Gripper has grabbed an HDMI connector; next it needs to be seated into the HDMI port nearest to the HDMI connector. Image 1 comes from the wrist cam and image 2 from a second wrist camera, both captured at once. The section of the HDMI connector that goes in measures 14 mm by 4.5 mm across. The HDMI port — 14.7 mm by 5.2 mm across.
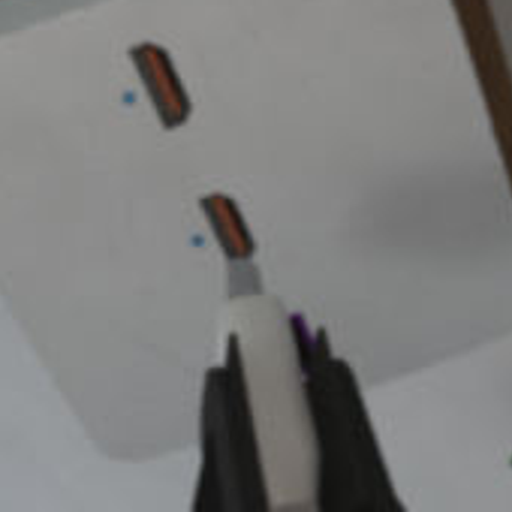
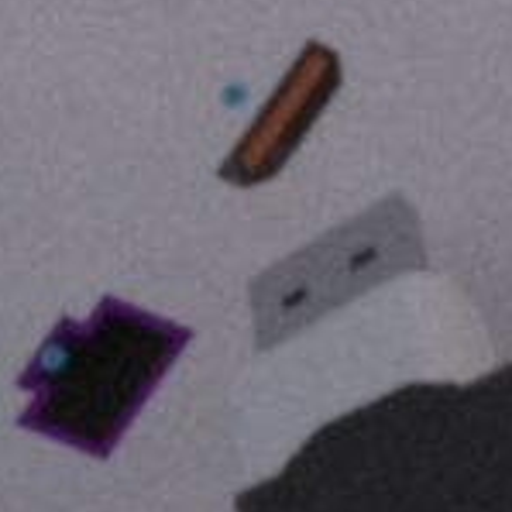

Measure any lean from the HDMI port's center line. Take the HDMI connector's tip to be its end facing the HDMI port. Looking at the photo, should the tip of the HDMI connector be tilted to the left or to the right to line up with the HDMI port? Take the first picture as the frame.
To the right.
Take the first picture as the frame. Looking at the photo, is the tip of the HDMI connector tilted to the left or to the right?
To the left.
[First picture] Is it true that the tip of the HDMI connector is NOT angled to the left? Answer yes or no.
no
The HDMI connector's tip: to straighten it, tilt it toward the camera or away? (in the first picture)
Away, by 10°.
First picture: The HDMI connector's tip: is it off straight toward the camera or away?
Toward, by 10°.
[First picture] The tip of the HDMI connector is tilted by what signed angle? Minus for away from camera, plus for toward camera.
+10°
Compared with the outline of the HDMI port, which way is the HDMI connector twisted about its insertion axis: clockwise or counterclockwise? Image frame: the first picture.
It's twisted clockwise.
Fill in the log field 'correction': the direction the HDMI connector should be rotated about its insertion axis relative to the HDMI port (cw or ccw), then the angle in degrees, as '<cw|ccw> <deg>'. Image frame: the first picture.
ccw 19
